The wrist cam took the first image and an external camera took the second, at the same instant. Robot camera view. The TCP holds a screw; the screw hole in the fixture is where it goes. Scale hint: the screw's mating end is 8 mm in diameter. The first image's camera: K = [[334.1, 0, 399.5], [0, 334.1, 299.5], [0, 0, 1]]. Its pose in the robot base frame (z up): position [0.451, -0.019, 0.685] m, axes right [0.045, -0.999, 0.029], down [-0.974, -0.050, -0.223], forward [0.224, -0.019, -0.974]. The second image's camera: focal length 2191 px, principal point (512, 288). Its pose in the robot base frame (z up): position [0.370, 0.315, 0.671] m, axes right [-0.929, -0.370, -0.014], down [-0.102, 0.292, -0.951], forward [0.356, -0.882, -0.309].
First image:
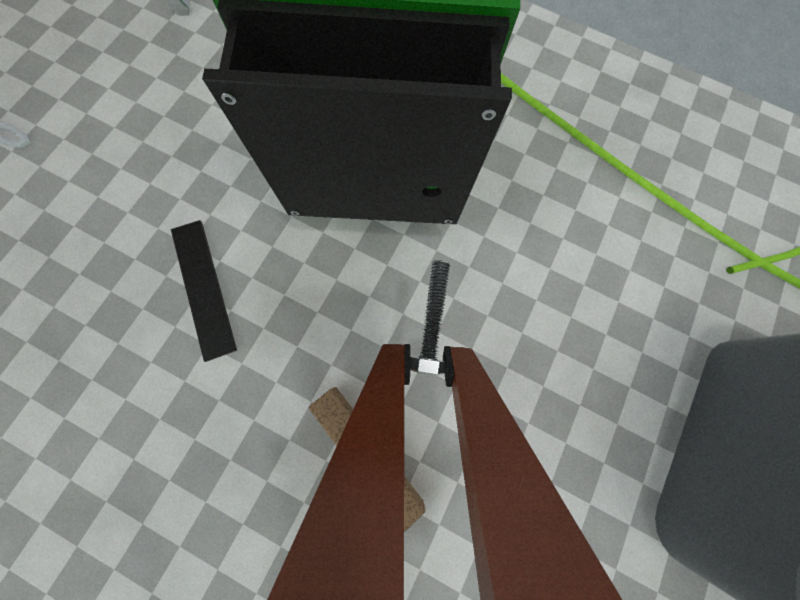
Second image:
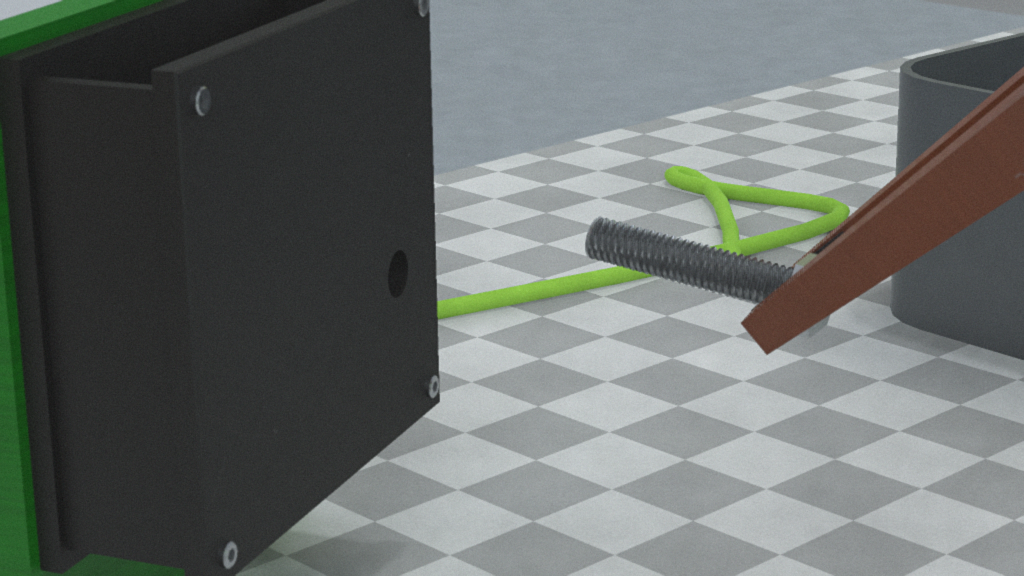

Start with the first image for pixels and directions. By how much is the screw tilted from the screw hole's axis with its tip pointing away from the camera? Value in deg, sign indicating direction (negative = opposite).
-7
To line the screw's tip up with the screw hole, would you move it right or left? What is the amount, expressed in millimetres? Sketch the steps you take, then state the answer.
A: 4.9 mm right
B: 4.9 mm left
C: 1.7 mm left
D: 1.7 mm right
Tip at (441, 262), screw hole at (431, 191)
Gap along the axis ≈ 37.0 mm
Pushed straight in, it lands at (442, 180)
Its miss has a component of 11.1 px right
Scale that way ≈ 2.28 px/mm
Offset = 11.1 / 2.28 = 4.9 mm
Answer: B
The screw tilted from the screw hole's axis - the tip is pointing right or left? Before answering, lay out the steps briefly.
Tip at (441, 262)
30 mm back along its center line: (430, 336)
If it were straight, that would be at (440, 336)
The difference has a component of 9.0 px left
At about 2.6 px/mm, that's 9.0 / 2.6 = 3.5 mm
Its rear end leans asin(3.5 / 30) = 7° that way, so its tip points right
Answer: Right
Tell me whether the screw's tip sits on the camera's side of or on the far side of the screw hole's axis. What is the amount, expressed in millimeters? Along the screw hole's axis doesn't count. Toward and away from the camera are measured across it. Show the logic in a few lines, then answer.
The first image: tip at (441, 262), screw hole at (431, 191)
The second image: tip at (593, 236), screw hole at (398, 273)
Let g be the gap along the axis, d the offset away from the first image's camera, and s the offset to the right in the first image
s ≈ 4.8 mm
In the first image it looks 27.0 mm out along the axis: 0.86 g + 0.51 d - 0.01 s = 27.0
In the second image it looks -10.3 mm across the axis (down is positive): 0.9 d - 0.44 s = -10.3
Solving: g = 36.8 mm, d = -9.1 mm
Answer: Camera's side, 9.1 mm
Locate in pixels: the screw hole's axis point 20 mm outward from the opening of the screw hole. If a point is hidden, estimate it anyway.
(430, 232)
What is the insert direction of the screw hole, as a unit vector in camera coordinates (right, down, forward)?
[0.04, -0.97, 0.22]
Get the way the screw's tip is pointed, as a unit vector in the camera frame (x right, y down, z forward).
[0.15, -0.98, 0.10]
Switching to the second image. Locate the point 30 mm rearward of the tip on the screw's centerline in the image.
(749, 279)
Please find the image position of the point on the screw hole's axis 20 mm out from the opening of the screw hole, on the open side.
(498, 284)
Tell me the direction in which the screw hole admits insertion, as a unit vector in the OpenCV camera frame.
[-0.93, -0.10, 0.36]
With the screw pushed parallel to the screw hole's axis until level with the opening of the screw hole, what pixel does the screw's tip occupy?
(404, 218)
